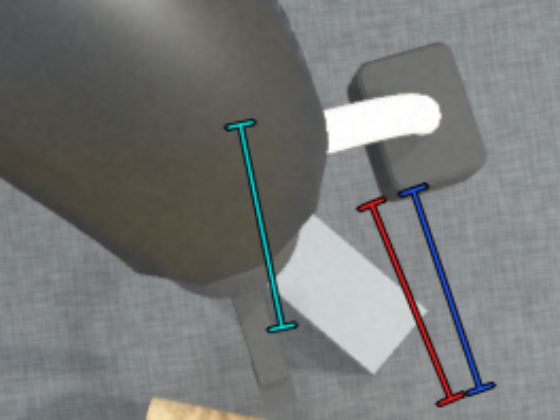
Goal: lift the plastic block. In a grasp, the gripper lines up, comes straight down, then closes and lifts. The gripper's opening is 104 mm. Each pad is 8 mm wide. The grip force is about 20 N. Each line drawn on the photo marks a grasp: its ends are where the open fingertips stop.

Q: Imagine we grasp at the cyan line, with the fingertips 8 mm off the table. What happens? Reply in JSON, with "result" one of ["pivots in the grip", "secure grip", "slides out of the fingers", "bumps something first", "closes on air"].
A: {"result": "slides out of the fingers"}
